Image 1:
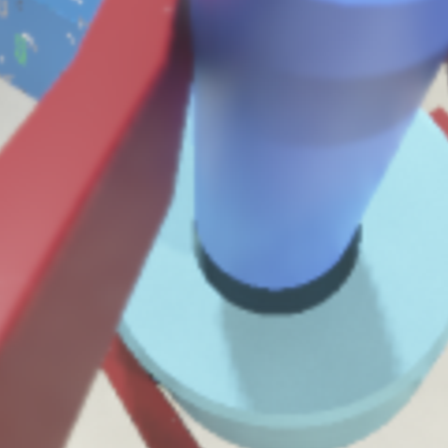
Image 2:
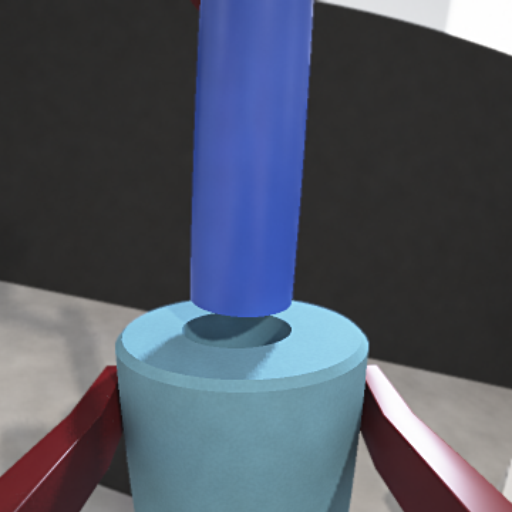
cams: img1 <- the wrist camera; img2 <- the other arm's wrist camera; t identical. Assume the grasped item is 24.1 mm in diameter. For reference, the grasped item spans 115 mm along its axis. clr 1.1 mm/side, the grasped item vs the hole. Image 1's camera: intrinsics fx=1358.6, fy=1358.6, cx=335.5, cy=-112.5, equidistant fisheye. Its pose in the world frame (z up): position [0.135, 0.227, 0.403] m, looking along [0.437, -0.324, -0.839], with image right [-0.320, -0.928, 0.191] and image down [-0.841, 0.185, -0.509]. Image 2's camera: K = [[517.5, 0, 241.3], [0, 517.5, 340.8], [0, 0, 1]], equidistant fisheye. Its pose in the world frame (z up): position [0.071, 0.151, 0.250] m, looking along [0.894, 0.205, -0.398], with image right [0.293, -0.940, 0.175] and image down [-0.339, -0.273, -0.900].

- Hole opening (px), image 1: (276, 233)
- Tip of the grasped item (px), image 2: (241, 298)
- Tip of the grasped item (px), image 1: (274, 209)
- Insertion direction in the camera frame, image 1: [-0.02, 0.47, 0.88]
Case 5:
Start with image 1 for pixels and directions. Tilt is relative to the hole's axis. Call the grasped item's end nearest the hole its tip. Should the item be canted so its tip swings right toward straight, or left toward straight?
Right
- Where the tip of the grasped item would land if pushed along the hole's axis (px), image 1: (275, 221)
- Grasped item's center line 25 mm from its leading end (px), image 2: (246, 193)
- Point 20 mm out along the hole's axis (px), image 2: (236, 245)
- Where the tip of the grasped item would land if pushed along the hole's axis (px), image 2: (241, 325)
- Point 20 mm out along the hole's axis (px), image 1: (273, 200)
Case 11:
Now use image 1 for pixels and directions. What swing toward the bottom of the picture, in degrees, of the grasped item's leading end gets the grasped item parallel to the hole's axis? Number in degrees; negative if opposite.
+1
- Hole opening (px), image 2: (236, 328)
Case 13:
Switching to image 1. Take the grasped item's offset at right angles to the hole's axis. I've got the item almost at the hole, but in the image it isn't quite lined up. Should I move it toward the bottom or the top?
bottom
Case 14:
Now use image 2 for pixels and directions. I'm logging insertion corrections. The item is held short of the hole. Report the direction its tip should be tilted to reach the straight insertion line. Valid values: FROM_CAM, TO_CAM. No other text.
TO_CAM
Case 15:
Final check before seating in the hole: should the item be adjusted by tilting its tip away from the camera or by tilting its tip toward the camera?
It should be adjusted by tilting its tip 4° toward the camera.
